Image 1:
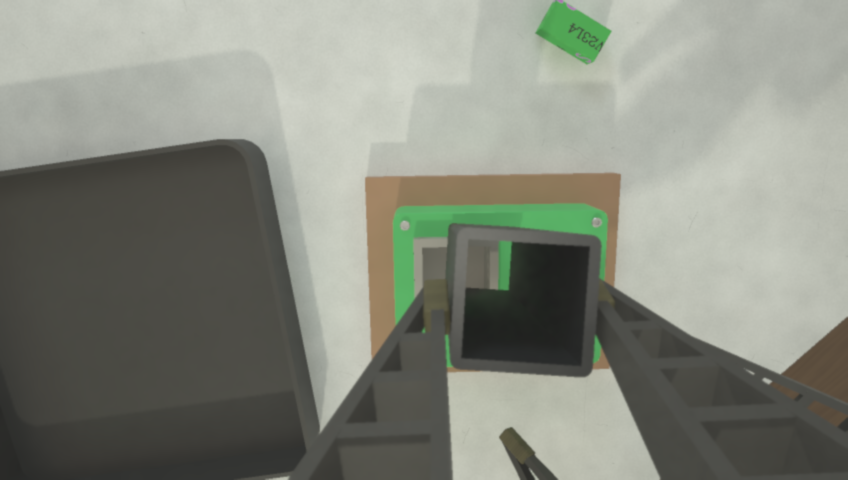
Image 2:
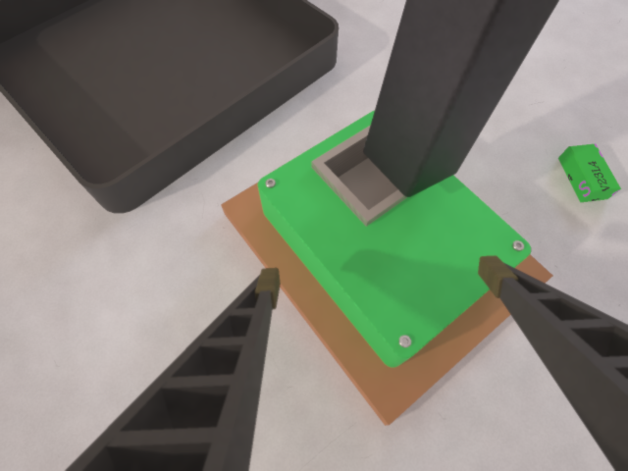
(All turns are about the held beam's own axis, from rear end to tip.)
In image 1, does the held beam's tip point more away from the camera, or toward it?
away
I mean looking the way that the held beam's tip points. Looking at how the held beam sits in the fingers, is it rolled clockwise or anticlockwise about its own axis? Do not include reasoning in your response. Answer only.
clockwise
